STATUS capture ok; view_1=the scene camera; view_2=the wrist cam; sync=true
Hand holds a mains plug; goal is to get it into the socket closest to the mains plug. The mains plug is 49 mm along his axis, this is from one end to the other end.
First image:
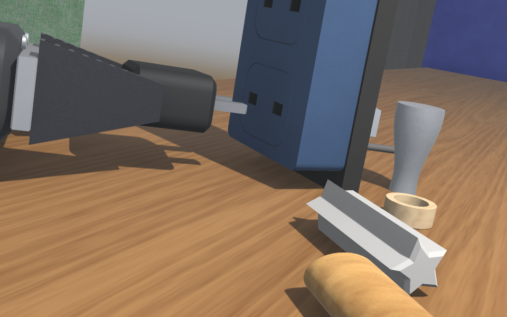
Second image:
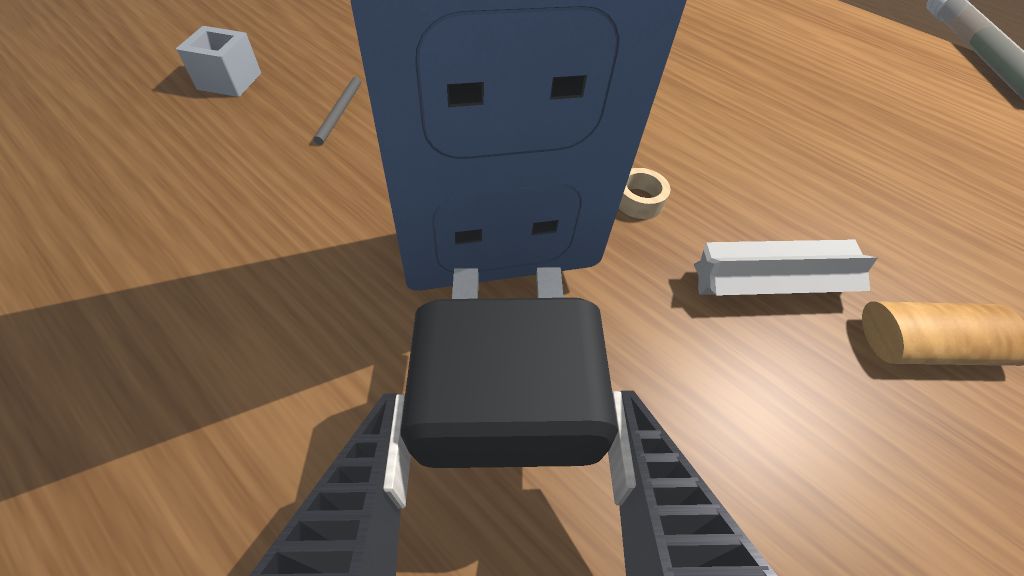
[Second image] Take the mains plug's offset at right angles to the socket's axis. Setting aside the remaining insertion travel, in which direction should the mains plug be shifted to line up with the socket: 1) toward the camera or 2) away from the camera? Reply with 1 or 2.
1
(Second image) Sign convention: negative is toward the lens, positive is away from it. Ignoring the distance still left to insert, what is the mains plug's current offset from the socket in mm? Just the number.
1
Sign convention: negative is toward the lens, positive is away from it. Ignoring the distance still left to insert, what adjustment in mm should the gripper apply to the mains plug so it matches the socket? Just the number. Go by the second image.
-1
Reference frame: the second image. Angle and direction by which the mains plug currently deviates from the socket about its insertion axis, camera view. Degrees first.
3.2° counterclockwise
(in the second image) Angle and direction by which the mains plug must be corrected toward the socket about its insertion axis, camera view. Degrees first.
3.2° clockwise
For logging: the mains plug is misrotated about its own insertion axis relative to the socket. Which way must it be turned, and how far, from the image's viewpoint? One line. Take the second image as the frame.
clockwise 3.2 degrees
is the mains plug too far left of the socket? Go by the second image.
yes
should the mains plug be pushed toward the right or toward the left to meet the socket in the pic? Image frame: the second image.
toward the right
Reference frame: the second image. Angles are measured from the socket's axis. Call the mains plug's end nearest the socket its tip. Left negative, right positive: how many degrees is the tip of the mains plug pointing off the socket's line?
10.8°
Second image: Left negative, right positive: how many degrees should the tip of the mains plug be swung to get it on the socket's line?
-10.8°
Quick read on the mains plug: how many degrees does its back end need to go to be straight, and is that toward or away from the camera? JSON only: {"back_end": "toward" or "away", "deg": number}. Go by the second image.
{"back_end": "away", "deg": 3.9}
